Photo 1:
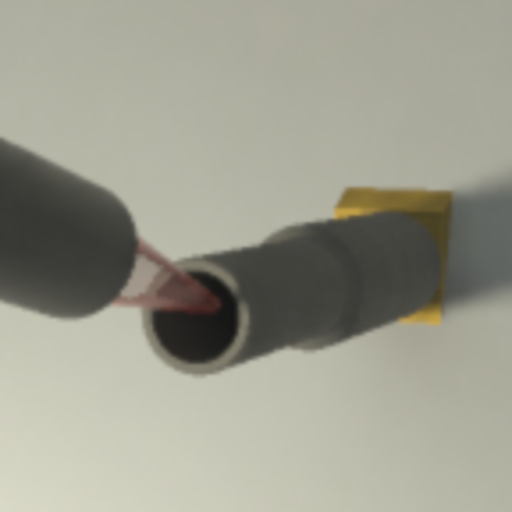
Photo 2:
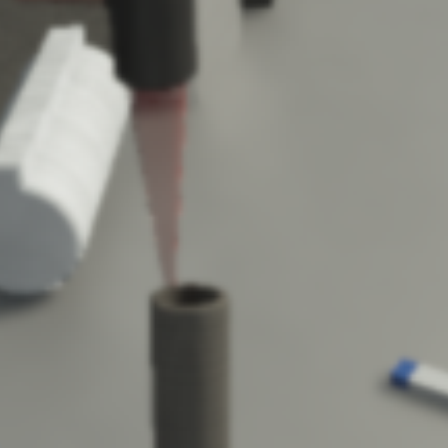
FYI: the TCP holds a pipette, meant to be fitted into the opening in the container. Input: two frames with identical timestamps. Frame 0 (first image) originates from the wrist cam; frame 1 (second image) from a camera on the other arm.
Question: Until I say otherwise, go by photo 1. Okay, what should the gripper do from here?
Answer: Swing the pipette's rear end 12° toward the bottom of the picture and 4° away from the viewer, pivoting on its leading end. Shift the pipette 0.9 mm toward the bottom of the picture and 3.6 mm away from the viewer. Then push it straight in.
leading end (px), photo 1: (211, 304)
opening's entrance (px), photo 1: (195, 316)
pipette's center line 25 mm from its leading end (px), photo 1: (133, 273)
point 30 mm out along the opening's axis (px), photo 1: (94, 343)
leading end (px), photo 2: (169, 284)
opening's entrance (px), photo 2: (188, 295)
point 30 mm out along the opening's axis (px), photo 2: (187, 133)
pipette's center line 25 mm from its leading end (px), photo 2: (161, 159)
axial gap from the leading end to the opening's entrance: 2.8 mm
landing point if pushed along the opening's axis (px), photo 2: (169, 298)
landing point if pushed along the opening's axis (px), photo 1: (219, 302)
